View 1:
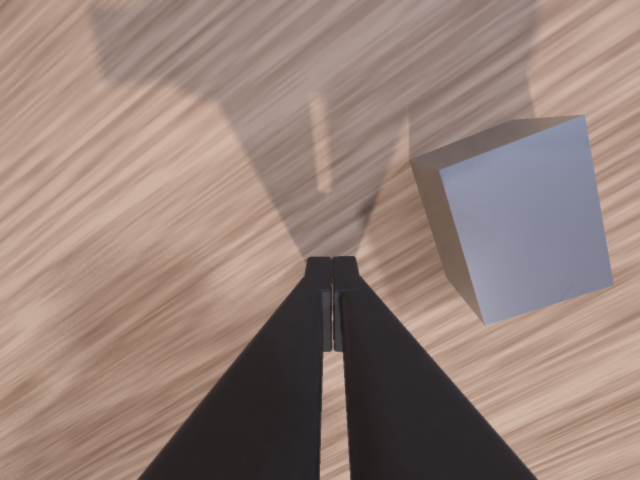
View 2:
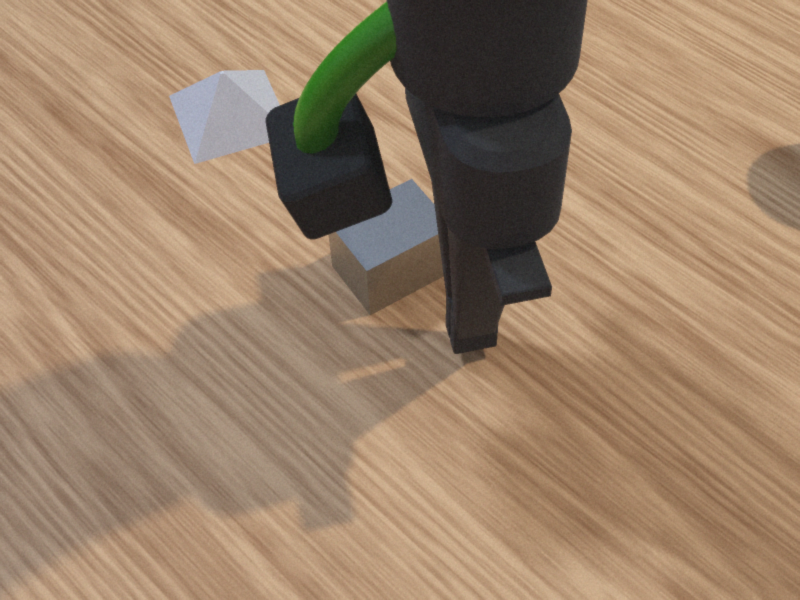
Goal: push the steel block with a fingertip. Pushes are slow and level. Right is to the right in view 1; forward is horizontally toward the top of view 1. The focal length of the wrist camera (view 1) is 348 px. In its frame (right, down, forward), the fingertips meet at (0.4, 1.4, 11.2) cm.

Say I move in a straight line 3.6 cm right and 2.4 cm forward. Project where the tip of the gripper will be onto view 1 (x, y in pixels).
(454, 208)

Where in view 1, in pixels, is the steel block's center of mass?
(499, 215)

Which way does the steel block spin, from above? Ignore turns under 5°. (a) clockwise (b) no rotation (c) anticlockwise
a
